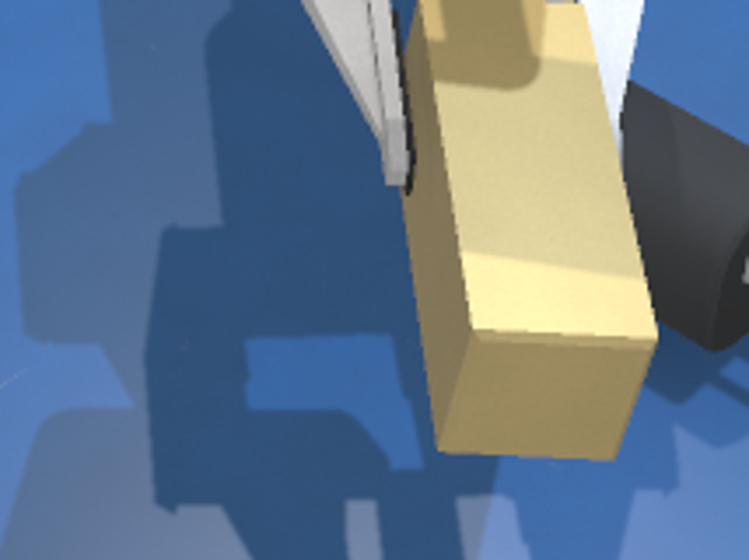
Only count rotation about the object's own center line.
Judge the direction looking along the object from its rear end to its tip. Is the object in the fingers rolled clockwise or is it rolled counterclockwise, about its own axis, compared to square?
counterclockwise
